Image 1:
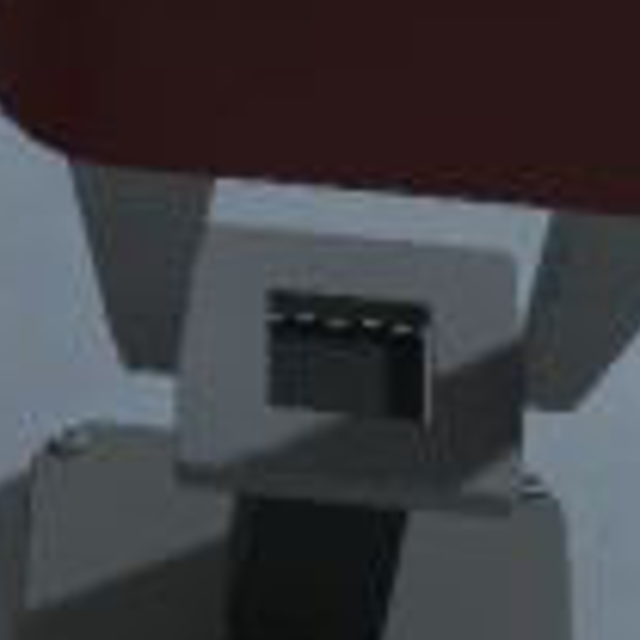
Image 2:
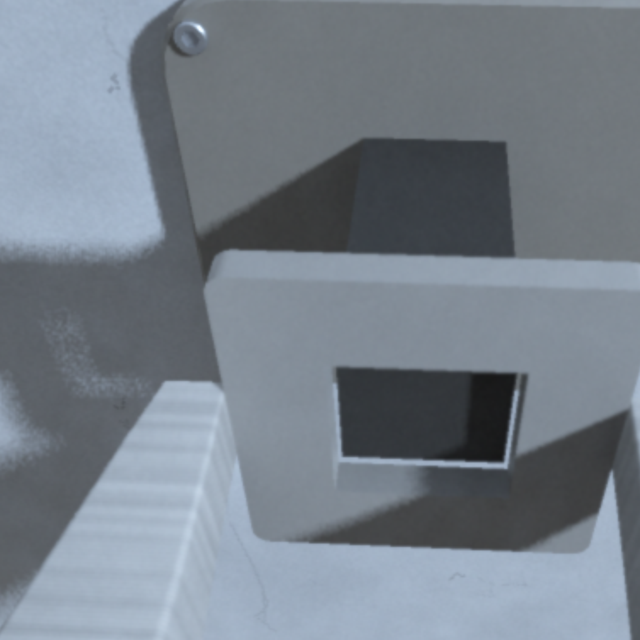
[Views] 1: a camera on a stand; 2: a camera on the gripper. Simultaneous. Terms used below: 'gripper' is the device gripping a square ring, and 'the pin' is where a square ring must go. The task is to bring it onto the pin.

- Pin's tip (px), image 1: (345,378)
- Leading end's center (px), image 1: (345,379)
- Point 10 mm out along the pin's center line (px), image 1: (355,325)
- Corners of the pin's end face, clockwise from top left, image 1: (267,315), (422,330), (424,443), (265,428)
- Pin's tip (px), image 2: (424,403)
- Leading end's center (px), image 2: (424,407)
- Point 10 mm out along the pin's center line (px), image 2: (422,469)
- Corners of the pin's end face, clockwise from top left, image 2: (333,335), (521,342), (504,463), (341,456)
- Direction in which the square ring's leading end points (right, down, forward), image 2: [0.05, -0.72, 0.69]
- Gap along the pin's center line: 0.2 mm
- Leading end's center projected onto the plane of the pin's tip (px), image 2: (424,406)
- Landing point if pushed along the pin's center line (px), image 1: (345,381)

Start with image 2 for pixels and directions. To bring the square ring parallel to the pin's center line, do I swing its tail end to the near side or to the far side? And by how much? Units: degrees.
0.0°

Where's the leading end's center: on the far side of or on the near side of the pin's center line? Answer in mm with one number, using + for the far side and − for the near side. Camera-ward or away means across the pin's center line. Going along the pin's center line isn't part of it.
0.4

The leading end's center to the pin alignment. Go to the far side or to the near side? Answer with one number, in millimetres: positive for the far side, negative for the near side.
-0.4

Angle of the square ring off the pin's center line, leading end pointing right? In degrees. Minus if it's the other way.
-0.1

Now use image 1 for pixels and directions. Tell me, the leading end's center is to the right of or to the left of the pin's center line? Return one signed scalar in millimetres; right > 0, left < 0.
0.1
